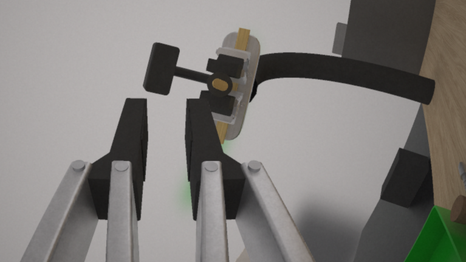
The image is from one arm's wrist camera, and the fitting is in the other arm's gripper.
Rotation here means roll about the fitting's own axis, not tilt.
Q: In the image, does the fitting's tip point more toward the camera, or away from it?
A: Toward

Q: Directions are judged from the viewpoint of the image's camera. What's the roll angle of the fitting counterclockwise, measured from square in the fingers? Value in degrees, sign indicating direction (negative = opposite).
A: -10
